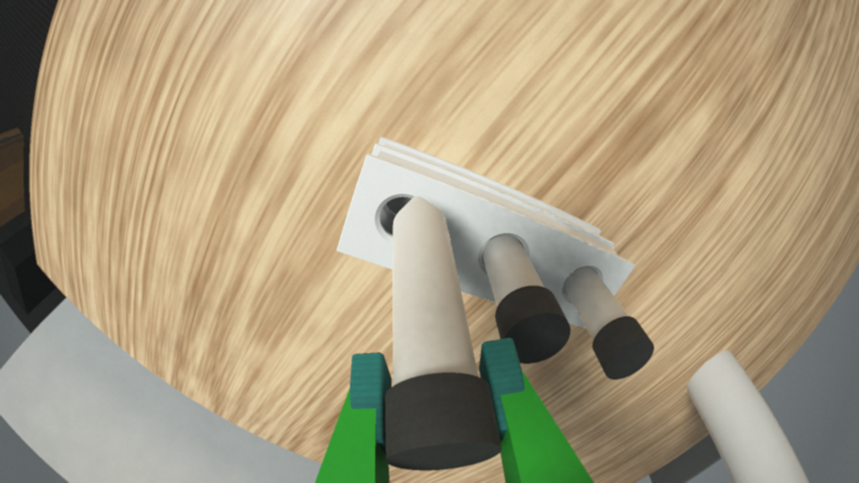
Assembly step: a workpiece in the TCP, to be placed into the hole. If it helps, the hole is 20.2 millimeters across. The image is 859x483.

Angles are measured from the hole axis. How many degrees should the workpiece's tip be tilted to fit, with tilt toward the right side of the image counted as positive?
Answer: 5°
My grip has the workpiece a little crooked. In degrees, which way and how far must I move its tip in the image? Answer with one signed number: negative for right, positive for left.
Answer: -5°
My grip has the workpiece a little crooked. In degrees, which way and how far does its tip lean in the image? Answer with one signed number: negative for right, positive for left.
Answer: 5°
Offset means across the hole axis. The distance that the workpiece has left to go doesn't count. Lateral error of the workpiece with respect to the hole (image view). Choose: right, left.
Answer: Right
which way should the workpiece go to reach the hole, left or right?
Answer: left
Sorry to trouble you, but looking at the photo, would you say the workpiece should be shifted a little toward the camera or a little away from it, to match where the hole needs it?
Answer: away
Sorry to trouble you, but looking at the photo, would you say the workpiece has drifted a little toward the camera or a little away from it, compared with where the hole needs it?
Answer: toward
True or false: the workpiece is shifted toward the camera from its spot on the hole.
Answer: True
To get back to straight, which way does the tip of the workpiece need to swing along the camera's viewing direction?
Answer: Away from the camera
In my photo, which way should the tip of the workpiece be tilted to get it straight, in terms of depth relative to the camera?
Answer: Away from the camera
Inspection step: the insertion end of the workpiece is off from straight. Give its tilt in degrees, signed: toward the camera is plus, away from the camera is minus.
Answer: 10°
